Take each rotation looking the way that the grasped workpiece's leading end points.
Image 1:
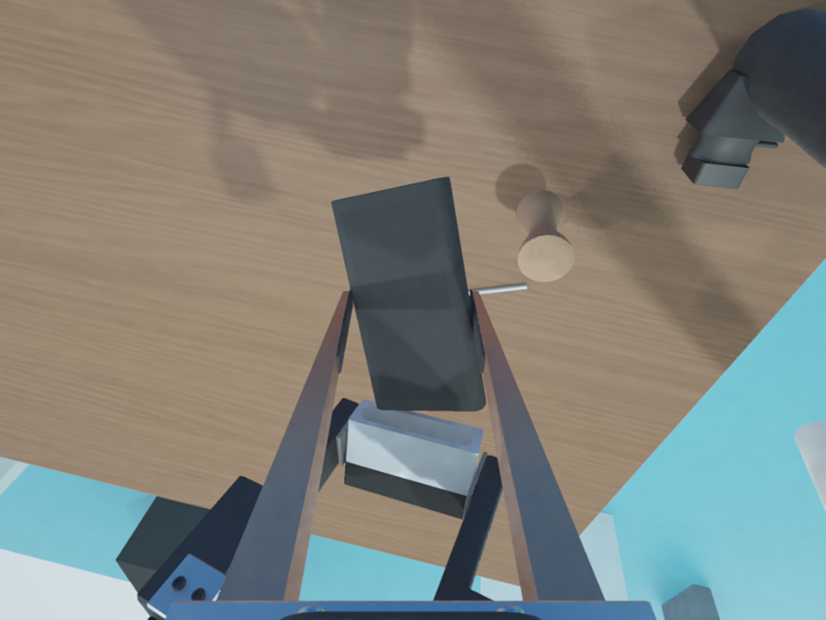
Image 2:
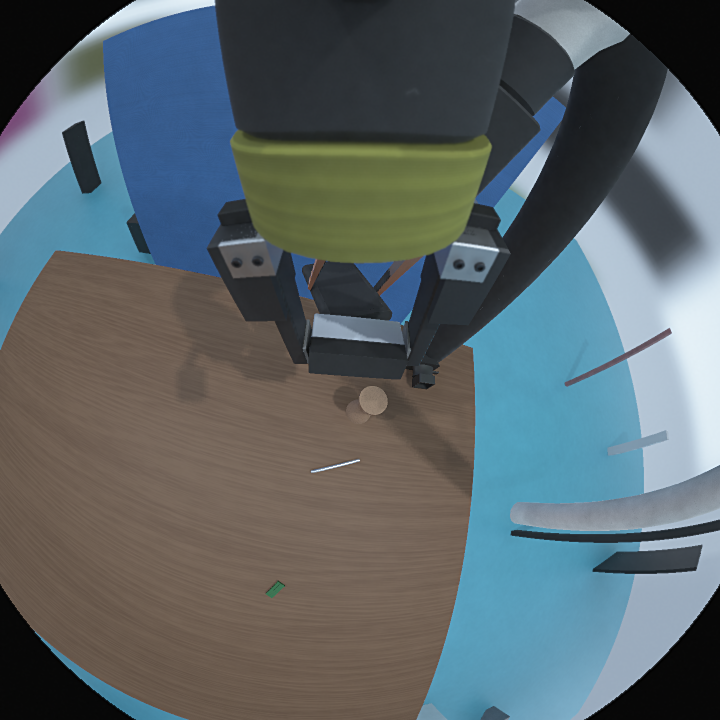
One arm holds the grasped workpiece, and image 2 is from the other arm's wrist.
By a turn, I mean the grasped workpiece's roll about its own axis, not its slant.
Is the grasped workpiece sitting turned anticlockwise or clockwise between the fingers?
clockwise
